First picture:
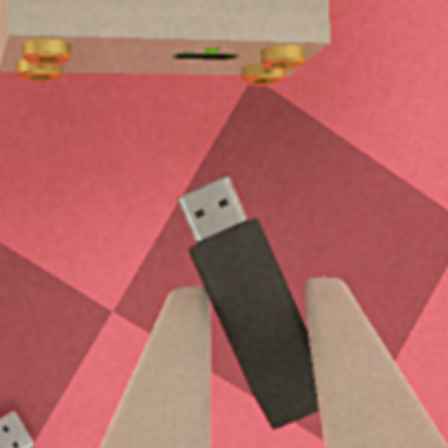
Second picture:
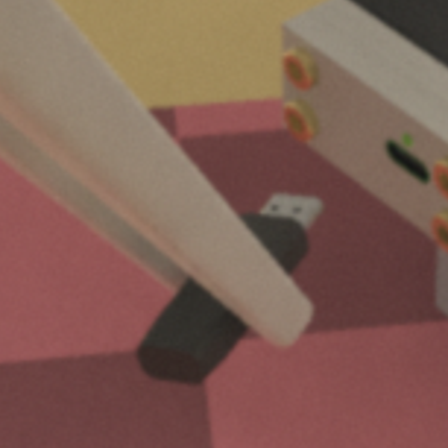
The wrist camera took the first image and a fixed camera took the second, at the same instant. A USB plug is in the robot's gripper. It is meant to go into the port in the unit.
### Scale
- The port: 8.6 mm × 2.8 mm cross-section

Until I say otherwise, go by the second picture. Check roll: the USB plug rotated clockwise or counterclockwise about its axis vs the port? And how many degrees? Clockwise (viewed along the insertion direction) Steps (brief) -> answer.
Across its tip, its midline runs from (274, 199) to (323, 204)
Matched to the port, that would run from (273, 193) to (324, 210)
So it's rolled about 16° counterclockwise
Answer: counterclockwise, 16°

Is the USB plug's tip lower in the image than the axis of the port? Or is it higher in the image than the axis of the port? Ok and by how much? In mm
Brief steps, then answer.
Tip at (298, 202), port at (407, 161)
Gap along the axis ≈ 19.0 mm
Pushed straight in, it lands at (399, 145)
Its miss has a component of 17.9 px up in the image
Scale that way ≈ 6.87 px/mm
Offset = 17.9 / 6.87 = 2.6 mm
Answer: higher, 2.6 mm

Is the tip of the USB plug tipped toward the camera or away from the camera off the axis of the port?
away

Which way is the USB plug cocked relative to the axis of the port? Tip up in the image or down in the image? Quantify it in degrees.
up, 17°
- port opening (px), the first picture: (205, 56)
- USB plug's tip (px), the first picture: (202, 186)
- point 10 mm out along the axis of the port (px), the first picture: (208, 126)
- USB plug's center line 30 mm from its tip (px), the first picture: (286, 378)
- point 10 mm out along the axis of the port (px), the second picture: (355, 191)
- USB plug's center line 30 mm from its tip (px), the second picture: (192, 336)
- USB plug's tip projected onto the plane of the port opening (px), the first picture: (195, 52)
